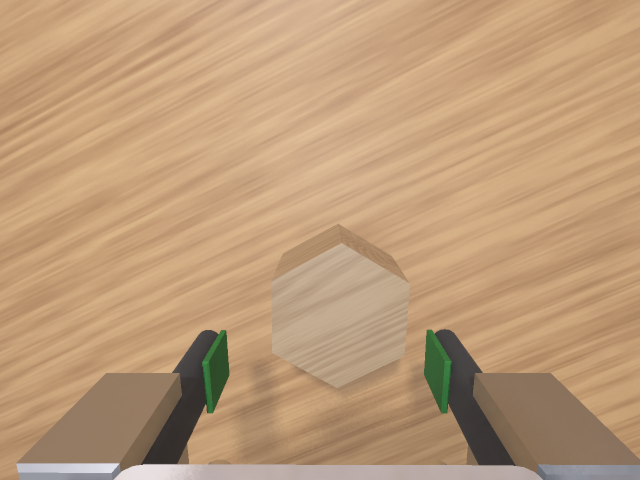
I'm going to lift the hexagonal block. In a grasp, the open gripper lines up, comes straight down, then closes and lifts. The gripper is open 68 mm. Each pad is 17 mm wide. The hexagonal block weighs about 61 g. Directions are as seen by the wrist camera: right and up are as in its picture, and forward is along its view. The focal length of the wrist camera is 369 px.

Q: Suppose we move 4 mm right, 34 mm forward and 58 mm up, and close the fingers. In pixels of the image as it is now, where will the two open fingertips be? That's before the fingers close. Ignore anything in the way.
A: (257, 196) and (412, 194)

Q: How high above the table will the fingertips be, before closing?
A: 14 mm

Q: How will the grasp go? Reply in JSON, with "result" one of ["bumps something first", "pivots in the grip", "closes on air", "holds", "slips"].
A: {"result": "closes on air"}

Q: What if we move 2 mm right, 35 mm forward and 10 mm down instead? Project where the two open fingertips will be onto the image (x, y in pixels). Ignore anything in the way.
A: (252, 352) and (407, 351)

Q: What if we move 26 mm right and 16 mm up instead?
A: (303, 306) and (500, 305)
